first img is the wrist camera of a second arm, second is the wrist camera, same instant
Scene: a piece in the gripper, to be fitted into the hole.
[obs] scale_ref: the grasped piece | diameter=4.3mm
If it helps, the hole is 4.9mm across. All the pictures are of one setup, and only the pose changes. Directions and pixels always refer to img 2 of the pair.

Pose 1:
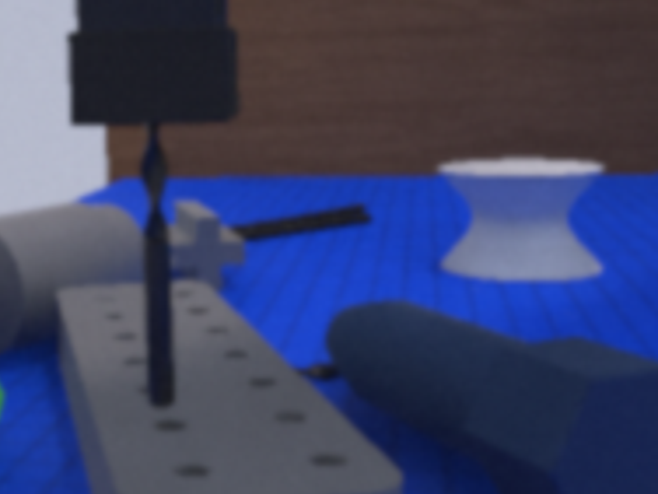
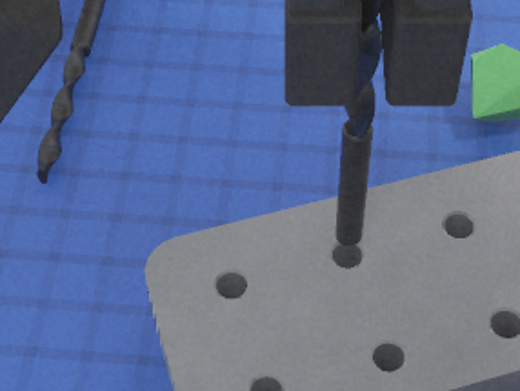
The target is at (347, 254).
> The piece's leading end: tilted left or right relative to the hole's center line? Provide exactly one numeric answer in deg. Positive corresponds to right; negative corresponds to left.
0

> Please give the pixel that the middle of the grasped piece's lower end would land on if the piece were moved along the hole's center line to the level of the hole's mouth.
(347, 247)

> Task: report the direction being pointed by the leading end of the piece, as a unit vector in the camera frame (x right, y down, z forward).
[0.00, 0.53, 0.85]

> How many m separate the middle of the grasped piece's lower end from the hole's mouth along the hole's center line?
0.0033 m

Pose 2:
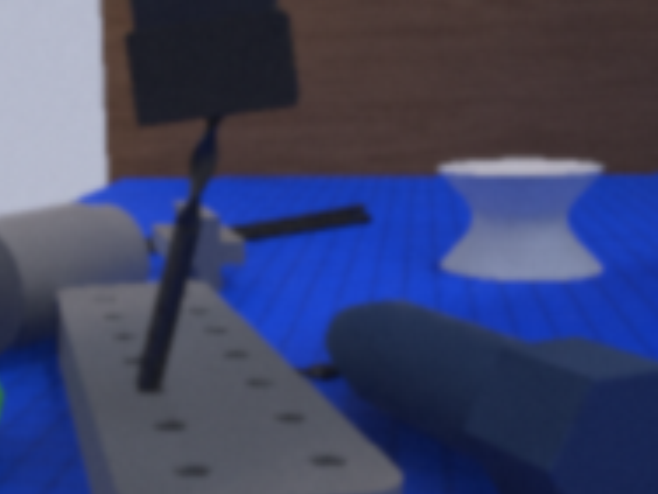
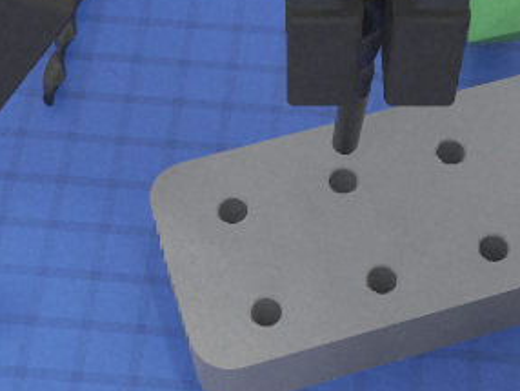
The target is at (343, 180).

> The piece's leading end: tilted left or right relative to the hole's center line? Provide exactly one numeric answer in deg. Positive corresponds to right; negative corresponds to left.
-2

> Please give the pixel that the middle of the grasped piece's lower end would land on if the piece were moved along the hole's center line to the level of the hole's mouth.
(343, 162)

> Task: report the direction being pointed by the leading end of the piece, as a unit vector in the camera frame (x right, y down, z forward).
[-0.01, 0.19, 0.98]

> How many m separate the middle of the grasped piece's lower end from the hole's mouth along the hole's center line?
0.0060 m

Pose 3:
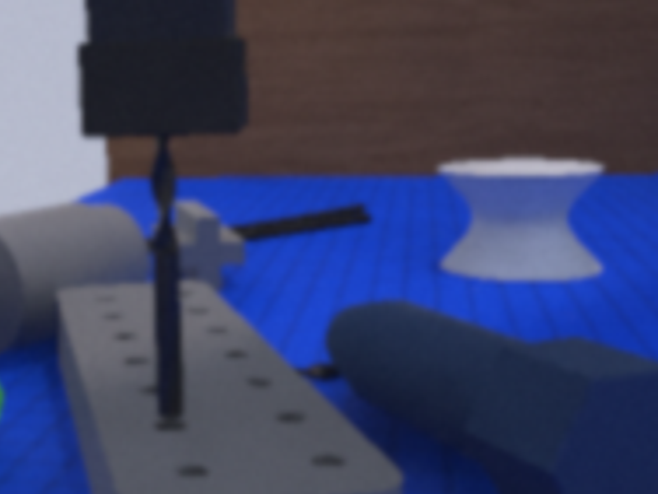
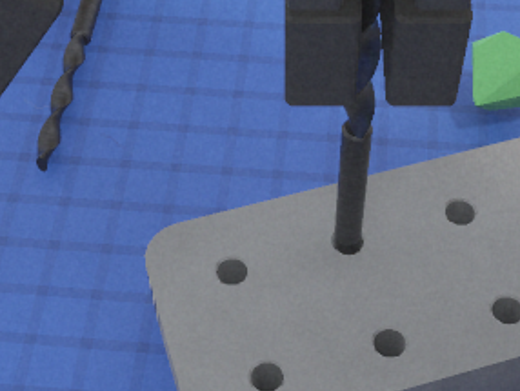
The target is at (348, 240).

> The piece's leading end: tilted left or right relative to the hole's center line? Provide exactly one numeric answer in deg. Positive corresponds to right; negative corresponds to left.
0

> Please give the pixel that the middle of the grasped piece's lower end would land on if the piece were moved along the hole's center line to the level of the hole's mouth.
(347, 241)

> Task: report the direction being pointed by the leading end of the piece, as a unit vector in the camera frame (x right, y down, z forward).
[0.00, 0.53, 0.85]

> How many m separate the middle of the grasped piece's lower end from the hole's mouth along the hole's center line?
0.0016 m

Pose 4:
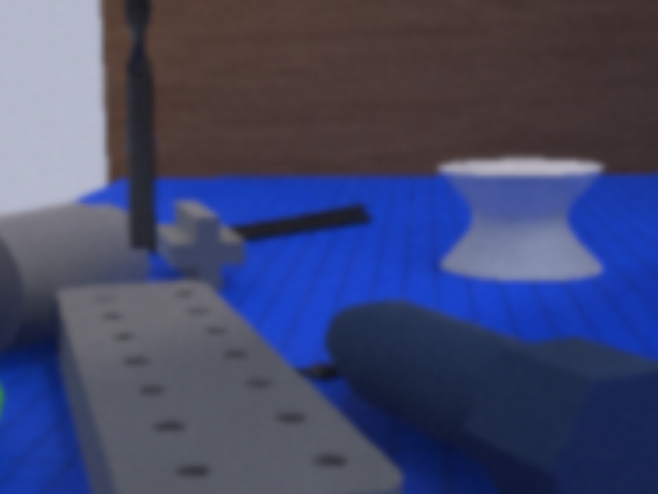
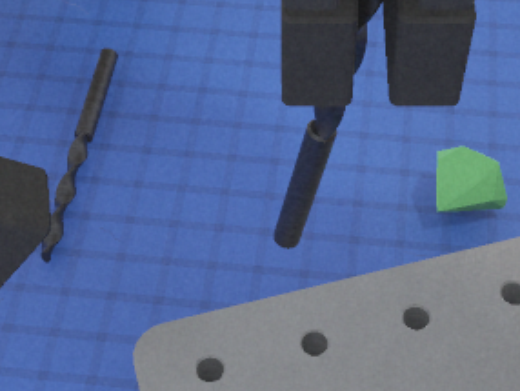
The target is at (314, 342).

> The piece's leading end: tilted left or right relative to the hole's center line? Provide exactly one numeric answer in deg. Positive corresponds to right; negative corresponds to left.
-11

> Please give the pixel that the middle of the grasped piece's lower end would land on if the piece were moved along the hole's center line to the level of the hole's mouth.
(286, 330)

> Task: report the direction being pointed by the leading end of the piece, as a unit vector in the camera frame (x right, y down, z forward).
[-0.19, 0.54, 0.82]

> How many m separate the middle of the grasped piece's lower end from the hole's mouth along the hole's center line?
0.0293 m

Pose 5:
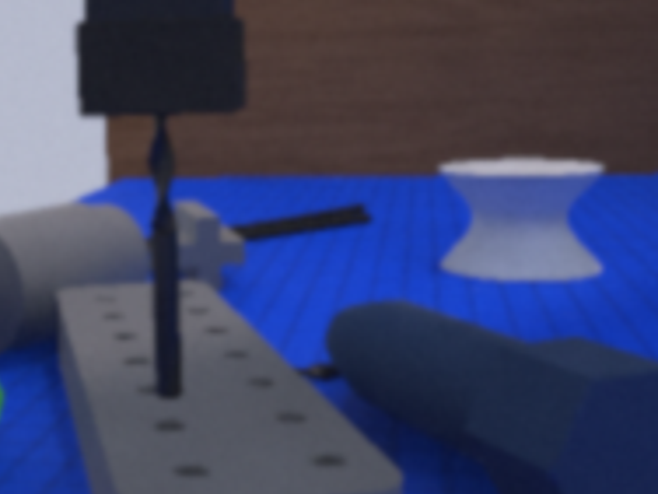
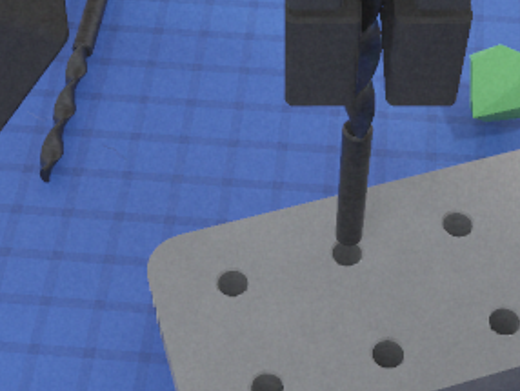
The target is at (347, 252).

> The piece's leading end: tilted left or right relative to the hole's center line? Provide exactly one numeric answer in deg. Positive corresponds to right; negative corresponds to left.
0

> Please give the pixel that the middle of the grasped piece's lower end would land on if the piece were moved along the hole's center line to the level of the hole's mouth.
(347, 252)

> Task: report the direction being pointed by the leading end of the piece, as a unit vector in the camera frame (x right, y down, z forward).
[0.00, 0.53, 0.85]

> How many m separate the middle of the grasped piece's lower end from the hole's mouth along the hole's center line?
0.0047 m

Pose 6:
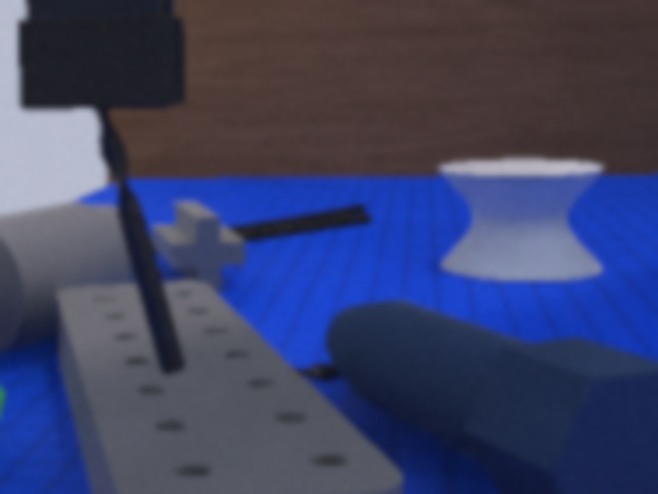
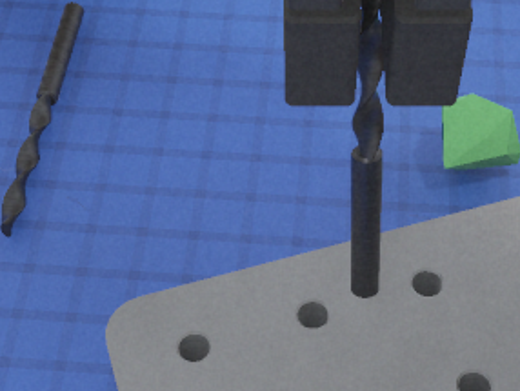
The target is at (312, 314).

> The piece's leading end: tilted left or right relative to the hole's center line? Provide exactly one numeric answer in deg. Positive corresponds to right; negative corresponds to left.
3

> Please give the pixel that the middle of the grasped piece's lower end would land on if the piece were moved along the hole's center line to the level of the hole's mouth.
(362, 312)

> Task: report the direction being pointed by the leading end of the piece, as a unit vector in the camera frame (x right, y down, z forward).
[0.04, 0.72, 0.69]

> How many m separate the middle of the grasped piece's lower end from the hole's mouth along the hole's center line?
0.0066 m
